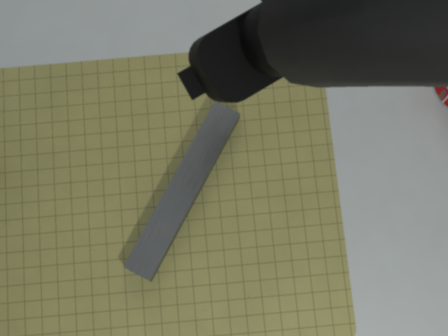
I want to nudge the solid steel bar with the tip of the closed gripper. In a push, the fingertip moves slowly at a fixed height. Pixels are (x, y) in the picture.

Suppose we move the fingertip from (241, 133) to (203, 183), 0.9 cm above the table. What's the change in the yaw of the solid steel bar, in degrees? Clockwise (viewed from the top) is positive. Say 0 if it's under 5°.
0
